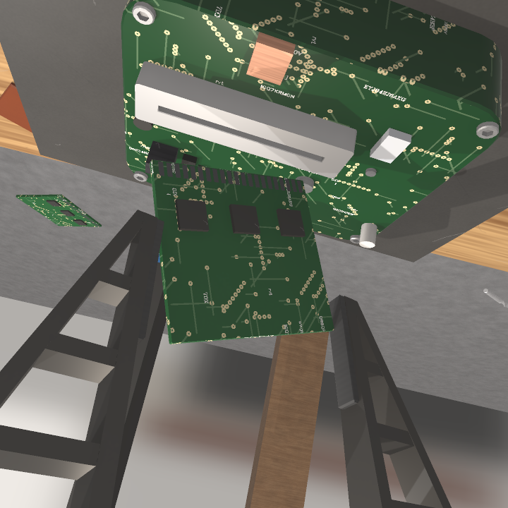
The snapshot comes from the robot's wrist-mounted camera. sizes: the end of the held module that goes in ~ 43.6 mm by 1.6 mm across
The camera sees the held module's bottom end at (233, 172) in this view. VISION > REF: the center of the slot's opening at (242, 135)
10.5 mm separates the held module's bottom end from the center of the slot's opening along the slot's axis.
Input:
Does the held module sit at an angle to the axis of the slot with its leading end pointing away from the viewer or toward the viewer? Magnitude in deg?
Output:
toward, 1°
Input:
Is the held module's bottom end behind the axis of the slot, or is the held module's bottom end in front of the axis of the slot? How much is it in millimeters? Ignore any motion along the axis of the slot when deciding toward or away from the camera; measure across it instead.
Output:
behind, 1.3 mm
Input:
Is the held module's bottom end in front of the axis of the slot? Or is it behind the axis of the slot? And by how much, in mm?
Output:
behind, 1.3 mm
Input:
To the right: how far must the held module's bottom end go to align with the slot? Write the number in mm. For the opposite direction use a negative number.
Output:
0.1
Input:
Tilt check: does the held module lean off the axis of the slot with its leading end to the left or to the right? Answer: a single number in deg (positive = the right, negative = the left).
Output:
-21
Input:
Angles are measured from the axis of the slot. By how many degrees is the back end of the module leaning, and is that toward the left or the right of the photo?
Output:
21°, toward the right.
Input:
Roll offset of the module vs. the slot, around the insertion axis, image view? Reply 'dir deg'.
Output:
cw 18
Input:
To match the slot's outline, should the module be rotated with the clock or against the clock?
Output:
against
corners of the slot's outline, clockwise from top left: (158, 105), (324, 157), (321, 162), (158, 111)
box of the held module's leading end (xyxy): [150, 159, 302, 182]
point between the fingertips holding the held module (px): (254, 266)
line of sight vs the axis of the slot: 55°
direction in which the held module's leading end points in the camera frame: [-0.16, -0.94, 0.29]
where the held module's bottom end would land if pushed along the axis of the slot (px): (241, 137)
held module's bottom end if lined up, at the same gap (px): (234, 169)
